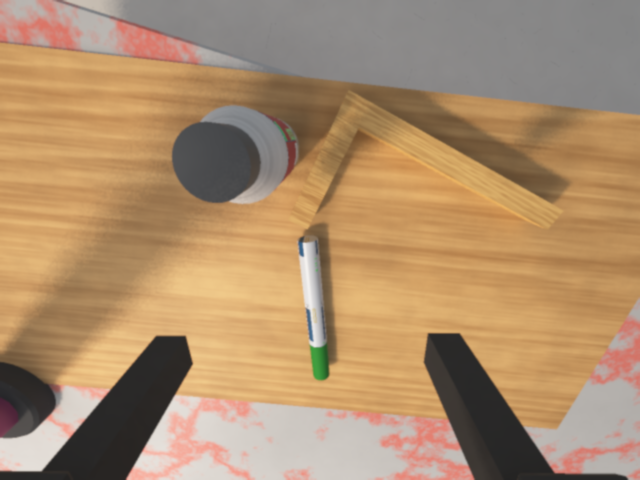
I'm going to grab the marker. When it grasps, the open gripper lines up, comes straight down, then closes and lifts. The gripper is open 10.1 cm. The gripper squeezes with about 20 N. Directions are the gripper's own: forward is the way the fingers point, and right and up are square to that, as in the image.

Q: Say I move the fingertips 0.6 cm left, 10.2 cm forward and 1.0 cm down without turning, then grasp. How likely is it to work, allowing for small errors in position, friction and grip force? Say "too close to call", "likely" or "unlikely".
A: too close to call

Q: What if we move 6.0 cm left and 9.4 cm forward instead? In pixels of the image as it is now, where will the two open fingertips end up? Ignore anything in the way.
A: (170, 258) and (301, 256)

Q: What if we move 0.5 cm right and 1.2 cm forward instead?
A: (212, 328) and (426, 326)
